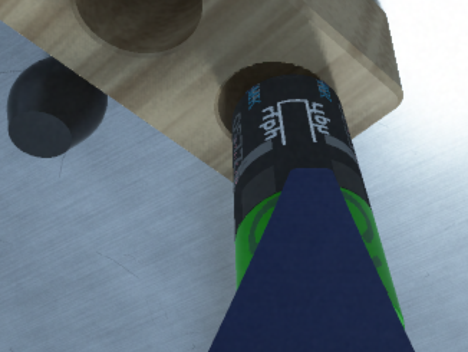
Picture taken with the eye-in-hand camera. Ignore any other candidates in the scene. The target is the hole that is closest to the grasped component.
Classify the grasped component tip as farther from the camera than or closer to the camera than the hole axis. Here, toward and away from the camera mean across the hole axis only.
closer
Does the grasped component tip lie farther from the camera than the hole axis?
no
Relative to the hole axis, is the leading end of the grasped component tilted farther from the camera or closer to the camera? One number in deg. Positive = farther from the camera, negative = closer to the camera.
3
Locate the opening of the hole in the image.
(275, 110)
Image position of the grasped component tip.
(287, 118)
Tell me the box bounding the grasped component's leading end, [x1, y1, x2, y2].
[231, 73, 341, 161]
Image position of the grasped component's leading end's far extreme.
(285, 161)
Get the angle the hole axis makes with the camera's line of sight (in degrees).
44°
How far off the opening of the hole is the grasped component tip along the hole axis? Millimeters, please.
4.5 mm
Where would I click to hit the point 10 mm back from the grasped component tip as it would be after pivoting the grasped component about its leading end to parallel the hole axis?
(285, 152)
